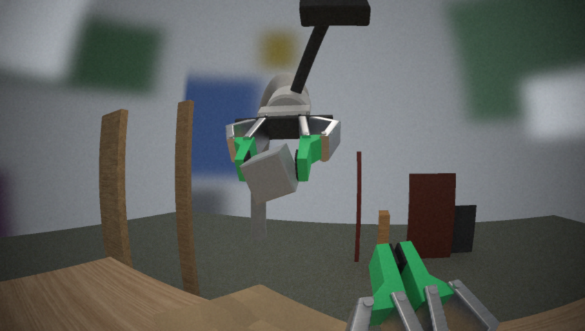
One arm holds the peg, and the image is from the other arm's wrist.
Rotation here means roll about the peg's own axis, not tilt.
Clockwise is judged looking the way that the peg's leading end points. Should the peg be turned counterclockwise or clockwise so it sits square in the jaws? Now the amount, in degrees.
20° counterclockwise
